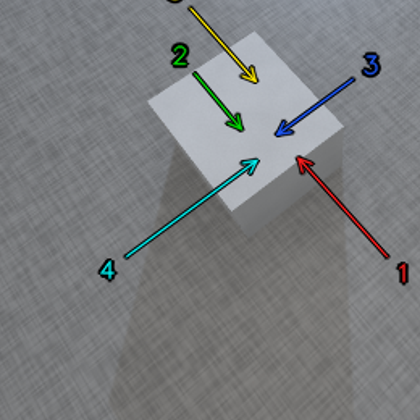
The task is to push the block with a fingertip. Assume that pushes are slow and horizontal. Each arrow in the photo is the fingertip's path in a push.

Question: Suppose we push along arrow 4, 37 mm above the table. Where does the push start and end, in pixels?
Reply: From (126, 256) to (256, 160)

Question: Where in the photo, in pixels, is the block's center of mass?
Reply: (251, 135)

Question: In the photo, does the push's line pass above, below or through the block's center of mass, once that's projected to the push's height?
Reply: Below it

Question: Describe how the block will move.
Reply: It slides, and turns counterclockwise by about 20° (seen from above).
